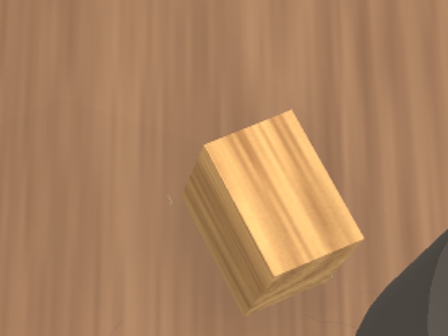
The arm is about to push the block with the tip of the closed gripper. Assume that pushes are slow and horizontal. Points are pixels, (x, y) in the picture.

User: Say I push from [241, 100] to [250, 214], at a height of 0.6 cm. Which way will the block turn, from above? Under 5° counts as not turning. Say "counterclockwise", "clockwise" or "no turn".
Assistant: no turn
